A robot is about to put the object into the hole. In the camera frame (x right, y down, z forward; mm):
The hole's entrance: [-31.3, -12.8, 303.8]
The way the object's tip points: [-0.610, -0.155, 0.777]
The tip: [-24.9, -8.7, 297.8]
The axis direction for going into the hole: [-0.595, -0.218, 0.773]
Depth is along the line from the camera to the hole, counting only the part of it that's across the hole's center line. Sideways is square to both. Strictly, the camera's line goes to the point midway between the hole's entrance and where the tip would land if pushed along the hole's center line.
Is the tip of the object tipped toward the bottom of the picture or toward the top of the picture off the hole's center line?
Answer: down

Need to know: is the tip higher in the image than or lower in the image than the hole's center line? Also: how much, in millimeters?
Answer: lower, 1.7 mm

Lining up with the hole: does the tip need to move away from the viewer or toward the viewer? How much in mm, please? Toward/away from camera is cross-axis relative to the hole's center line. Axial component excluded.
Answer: toward, 1.9 mm
